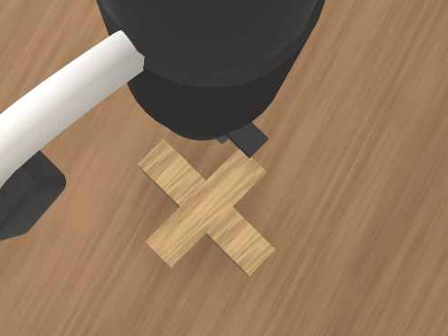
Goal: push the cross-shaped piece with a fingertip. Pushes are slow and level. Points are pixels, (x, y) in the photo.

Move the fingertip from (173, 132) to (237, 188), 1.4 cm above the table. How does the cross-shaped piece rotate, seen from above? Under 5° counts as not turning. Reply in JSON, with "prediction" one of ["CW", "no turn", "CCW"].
{"prediction": "CW"}
